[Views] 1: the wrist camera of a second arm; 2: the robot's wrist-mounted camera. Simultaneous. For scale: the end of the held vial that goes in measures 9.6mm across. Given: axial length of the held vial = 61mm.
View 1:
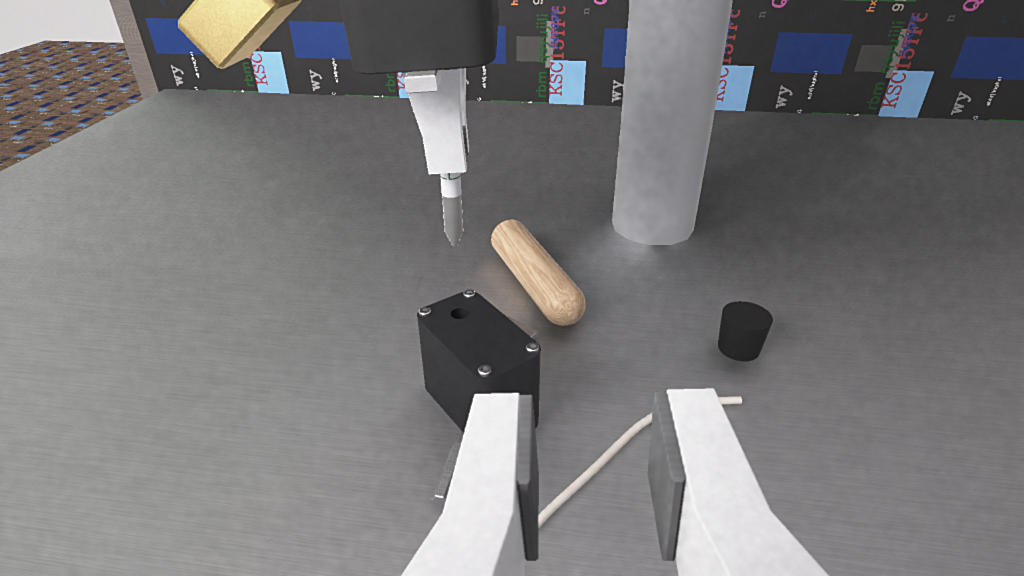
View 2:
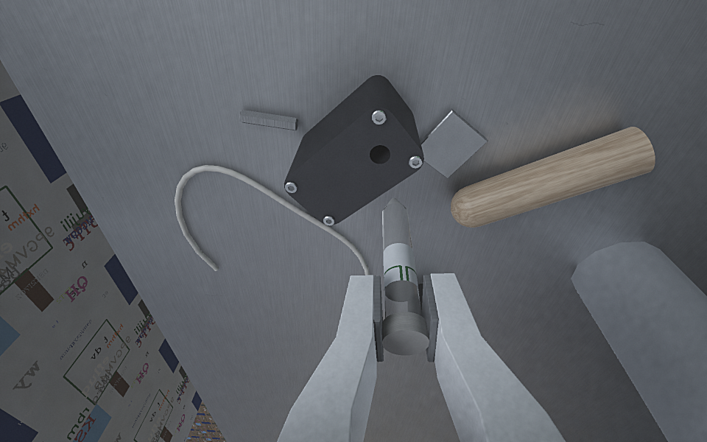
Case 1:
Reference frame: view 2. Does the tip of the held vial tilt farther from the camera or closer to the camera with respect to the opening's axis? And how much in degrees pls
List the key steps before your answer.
Tip at (393, 200)
50 mm back along its center line: (402, 305)
If it were straight, that would be at (402, 305)
The difference has a component of 0.0 px closer to the camera
At about 2.24 px/mm, that's 0.0 / 2.24 = 0.0 mm
Its back end leans asin(0.0 / 50) = 0° that way
Answer: 0°
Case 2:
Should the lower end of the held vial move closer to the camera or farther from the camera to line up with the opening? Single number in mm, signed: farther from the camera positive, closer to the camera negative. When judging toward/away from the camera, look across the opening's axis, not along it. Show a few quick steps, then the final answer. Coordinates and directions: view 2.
View 2: tip at (393, 200), opening at (379, 154)
View 1: tip at (454, 245), opening at (459, 313)
Let g be the gap along the axis, d the offset away from view 2's camera, and s the offset to the right in view 2
s ≈ 5.0 mm
In view 2 it looks 17.9 mm out along the axis: 0.46 g + 0.89 d - 0.03 s = 17.9
In view 1 it looks 35.7 mm out along the axis: 0.8 g - 0.05 d + 0.59 s = 35.7
Solving: g = 40.9 mm, d = -0.9 mm
Answer: 0.9
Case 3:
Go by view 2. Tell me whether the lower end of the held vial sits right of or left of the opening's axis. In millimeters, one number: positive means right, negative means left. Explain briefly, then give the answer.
Tip at (393, 200), opening at (379, 154)
Gap along the axis ≈ 40.7 mm
Pushed straight in, it lands at (390, 152)
Its miss has a component of 10.1 px right
Scale that way ≈ 2.03 px/mm
Offset = 10.1 / 2.03 = 5.0 mm
Answer: 5.0
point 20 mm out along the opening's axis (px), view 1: (457, 283)
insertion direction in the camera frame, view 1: [0.01, 0.82, 0.57]
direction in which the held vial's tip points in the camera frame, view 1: [0.01, 0.82, 0.57]
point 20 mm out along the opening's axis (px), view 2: (380, 175)
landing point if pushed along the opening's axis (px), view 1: (458, 308)
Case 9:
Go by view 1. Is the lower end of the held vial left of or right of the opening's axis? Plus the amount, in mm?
0.2 mm left
